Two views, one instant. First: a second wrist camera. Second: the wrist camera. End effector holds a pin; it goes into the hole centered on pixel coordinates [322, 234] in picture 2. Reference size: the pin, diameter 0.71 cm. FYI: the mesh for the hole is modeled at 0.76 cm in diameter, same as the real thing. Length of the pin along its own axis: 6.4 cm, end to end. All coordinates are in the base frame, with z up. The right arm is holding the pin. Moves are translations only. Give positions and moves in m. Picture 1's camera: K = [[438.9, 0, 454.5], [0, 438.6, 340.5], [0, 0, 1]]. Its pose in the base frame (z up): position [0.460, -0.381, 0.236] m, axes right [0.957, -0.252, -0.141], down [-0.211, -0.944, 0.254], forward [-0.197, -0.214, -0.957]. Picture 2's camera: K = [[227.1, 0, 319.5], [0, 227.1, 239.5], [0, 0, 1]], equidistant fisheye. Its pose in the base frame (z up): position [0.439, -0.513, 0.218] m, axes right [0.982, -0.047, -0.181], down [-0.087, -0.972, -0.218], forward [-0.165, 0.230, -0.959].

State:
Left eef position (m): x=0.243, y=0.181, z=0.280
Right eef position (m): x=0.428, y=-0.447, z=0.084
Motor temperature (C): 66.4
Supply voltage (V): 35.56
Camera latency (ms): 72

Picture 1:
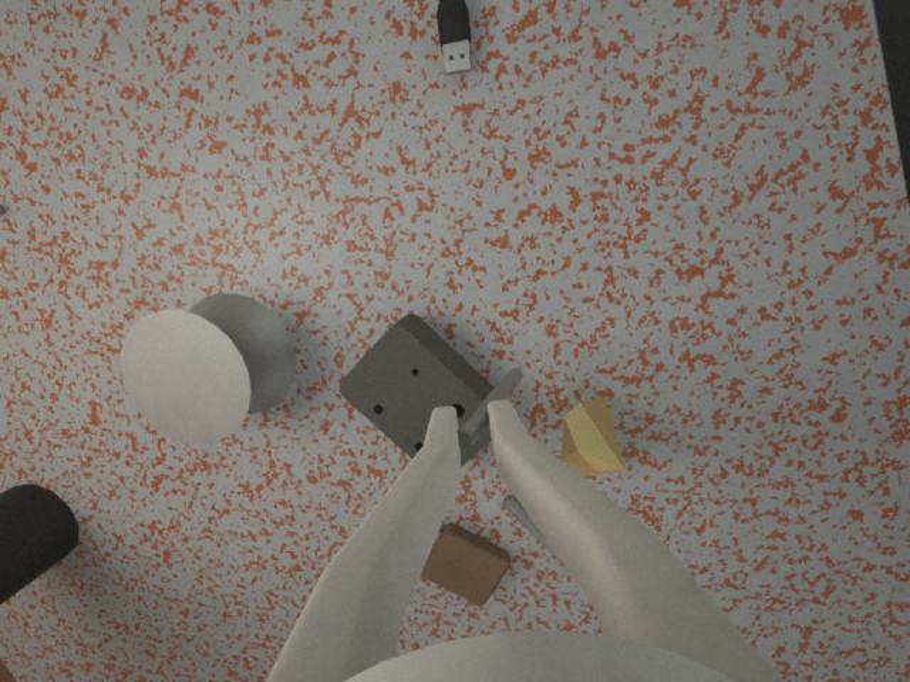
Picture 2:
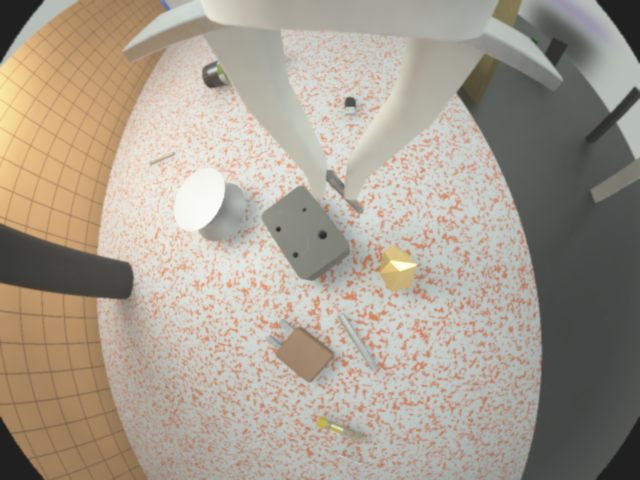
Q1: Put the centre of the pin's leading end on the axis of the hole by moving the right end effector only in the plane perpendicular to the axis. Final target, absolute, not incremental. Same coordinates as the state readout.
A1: x=0.394, y=-0.463, z=0.084

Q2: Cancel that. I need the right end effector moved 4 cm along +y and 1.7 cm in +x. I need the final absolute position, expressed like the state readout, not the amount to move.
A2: x=0.445, y=-0.407, z=0.084
